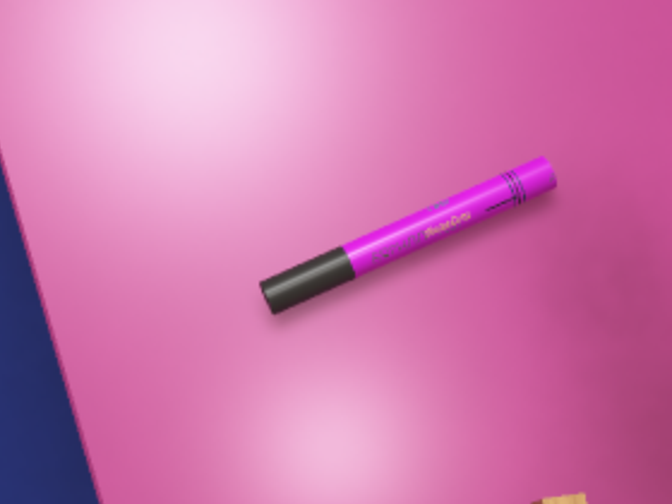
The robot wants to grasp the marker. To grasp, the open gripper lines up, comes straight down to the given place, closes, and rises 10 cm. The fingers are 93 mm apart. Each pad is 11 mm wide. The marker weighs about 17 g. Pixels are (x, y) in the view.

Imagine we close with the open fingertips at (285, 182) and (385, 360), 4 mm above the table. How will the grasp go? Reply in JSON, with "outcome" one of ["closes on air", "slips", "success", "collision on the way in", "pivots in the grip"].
{"outcome": "success"}
